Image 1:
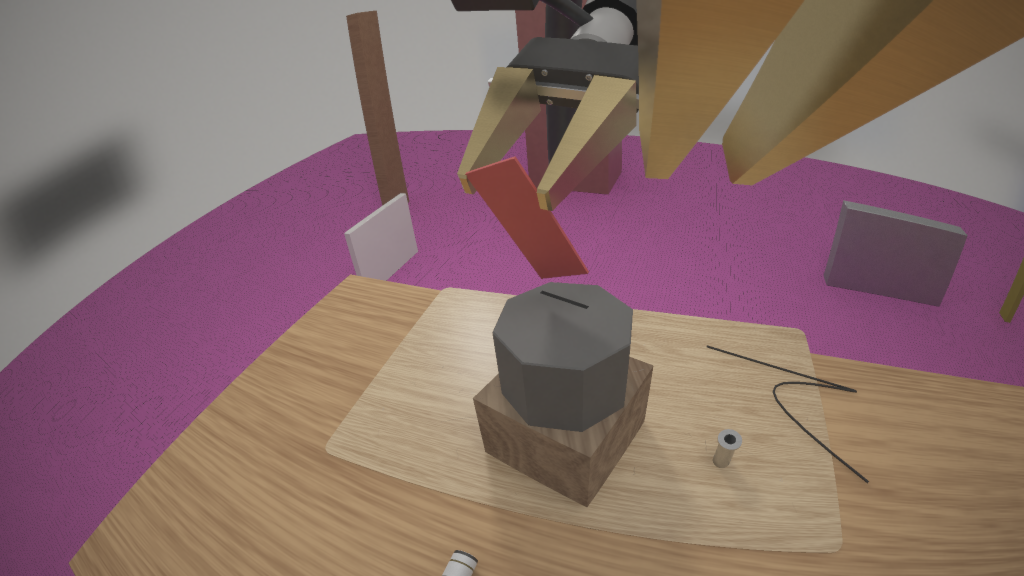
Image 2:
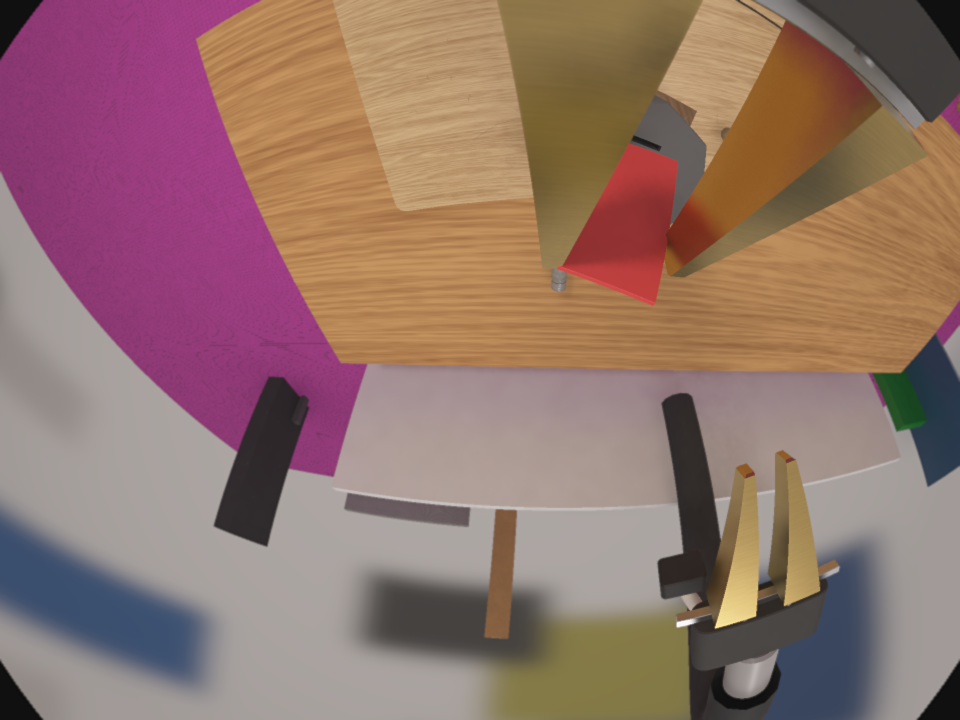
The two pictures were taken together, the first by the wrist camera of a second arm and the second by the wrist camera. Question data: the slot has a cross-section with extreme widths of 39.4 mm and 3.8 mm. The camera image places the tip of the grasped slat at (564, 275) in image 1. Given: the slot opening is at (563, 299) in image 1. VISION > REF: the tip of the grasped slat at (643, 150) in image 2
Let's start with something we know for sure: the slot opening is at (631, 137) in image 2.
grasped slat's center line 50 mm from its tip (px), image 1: (528, 221)
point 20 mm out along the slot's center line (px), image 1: (563, 275)
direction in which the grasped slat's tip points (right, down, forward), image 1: [0.50, 0.64, 0.58]
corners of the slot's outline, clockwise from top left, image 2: (600, 123), (661, 146), (659, 151), (598, 129)
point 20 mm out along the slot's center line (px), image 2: (641, 148)
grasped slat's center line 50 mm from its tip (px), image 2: (629, 206)
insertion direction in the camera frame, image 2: [0.09, -0.79, 0.61]
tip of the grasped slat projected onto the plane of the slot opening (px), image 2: (633, 138)
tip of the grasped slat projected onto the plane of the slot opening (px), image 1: (565, 300)
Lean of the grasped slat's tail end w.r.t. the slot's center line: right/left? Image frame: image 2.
left
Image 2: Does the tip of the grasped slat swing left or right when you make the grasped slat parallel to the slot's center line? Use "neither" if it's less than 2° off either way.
left
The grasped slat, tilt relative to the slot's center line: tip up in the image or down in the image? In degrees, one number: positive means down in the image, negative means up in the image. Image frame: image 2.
-17
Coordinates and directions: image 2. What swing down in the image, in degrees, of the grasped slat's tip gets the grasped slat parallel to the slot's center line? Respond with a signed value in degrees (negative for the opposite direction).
17
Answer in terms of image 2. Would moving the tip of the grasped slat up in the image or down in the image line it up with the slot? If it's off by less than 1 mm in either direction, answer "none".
none
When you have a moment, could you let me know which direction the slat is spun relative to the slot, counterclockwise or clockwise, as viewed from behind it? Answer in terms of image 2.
Counterclockwise
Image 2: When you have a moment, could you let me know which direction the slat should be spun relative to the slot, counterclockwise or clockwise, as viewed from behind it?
Clockwise
